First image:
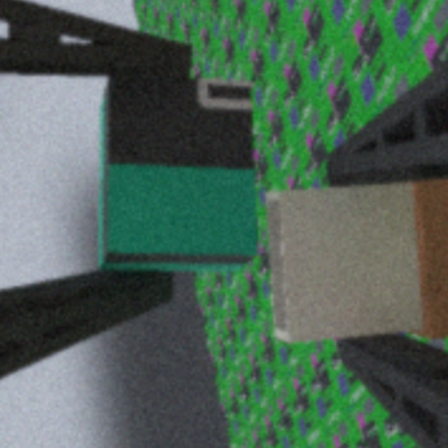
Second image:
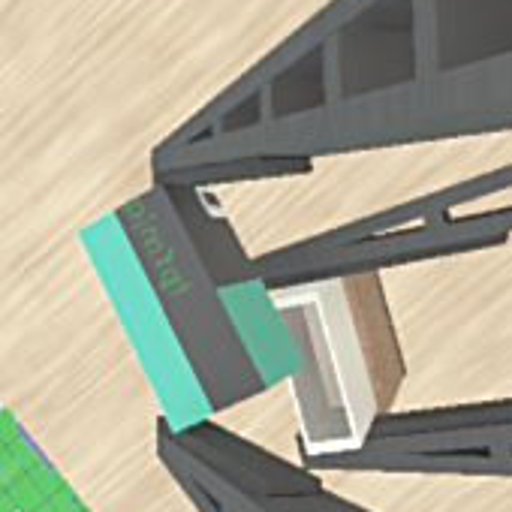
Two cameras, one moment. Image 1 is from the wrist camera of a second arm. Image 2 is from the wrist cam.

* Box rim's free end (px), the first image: (277, 265)
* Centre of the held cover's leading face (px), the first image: (244, 177)
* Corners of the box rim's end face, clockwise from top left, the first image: (265, 192), (279, 190), (289, 343), (274, 336)
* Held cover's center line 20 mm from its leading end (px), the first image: (123, 172)
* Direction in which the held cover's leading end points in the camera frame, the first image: [0.98, 0.04, 0.21]
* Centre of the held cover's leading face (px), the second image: (217, 294)
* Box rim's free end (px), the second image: (312, 372)
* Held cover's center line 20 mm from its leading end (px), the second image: (174, 304)
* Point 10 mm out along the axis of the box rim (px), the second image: (299, 389)
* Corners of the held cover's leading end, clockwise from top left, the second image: (136, 228), (212, 186), (307, 365), (223, 403)
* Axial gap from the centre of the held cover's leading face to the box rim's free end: 1.5 mm
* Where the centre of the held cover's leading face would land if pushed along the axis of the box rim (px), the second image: (220, 292)
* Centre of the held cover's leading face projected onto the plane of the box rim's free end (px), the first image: (253, 177)

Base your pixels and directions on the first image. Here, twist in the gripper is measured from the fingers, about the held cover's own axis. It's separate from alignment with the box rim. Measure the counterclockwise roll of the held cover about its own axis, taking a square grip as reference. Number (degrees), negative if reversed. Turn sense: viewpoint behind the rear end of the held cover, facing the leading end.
27

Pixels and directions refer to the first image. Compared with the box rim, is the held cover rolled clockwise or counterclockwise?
Counterclockwise

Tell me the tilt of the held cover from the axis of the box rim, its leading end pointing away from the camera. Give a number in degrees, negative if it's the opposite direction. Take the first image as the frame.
0

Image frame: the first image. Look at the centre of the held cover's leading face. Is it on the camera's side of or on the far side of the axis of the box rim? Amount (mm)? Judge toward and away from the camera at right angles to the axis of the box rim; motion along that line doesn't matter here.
Far side, 9.7 mm

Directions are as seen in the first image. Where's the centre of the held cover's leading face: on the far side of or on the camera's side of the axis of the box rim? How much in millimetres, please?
Far side, 9.7 mm
